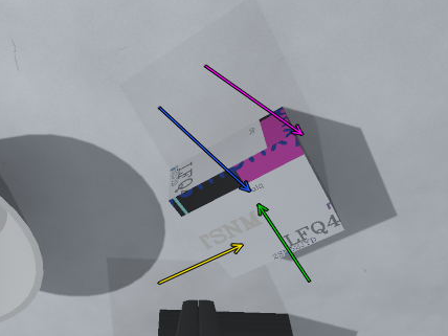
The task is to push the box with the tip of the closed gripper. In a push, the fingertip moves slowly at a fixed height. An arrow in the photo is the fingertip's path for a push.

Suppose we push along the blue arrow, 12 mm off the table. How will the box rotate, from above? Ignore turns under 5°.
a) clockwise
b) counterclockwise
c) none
c
